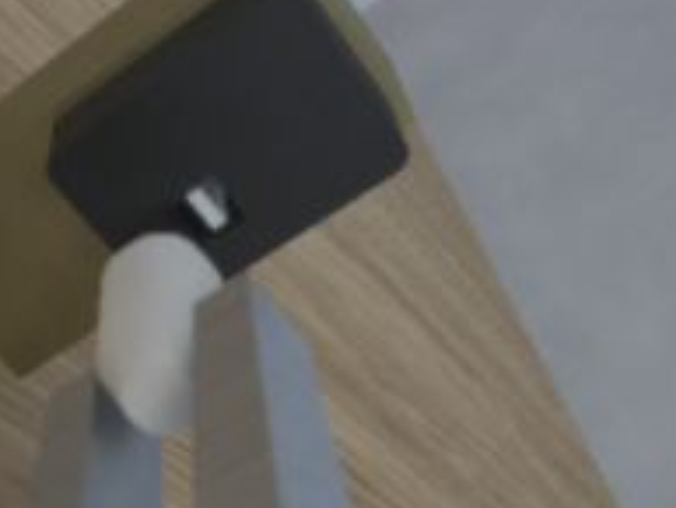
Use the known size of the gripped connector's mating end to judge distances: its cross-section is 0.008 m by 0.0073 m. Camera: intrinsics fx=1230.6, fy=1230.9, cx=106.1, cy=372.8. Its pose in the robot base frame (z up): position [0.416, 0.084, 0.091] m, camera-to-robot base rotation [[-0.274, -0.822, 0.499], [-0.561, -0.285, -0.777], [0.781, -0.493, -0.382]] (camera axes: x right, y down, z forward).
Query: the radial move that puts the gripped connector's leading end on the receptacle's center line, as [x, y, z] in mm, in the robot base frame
[-4.3, -7.8, 1.2]

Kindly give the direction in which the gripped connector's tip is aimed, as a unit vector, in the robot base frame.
[0.87, -0.49, 0.00]

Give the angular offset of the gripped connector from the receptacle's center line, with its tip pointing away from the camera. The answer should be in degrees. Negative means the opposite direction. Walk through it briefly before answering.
If it were straight, the gripped connector would be seen about 29° from end-on
It's seen about 29° from end-on
Its rear end leans 29 - 29 = 0°
=> 0

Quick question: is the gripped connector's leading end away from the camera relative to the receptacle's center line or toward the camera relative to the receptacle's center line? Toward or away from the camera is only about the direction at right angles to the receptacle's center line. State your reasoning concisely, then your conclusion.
Tip at (162, 235), receptacle at (206, 211)
Gap along the axis ≈ 18.3 mm
Pushed straight in, it lands at (161, 170)
Its miss has a component of 43.1 px toward the camera
Scale that way ≈ 6.47 px/mm
Offset = 43.1 / 6.47 = 6.7 mm
=> Toward

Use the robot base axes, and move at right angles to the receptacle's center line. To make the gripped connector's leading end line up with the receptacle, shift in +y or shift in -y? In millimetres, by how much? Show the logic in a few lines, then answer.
Move right ≈ 6.1 mm, along [-0.28, -0.49, 0.82]
Move away from the camera ≈ 6.7 mm, along [-0.40, -0.72, -0.57]
y: 6.1 × -0.49 + 6.7 × -0.72 = -7.8 mm
=> -y, 7.8 mm
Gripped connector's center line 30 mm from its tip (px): (162, 373)
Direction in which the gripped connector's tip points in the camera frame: [0.03, -0.58, 0.81]
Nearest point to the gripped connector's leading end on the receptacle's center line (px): (211, 279)
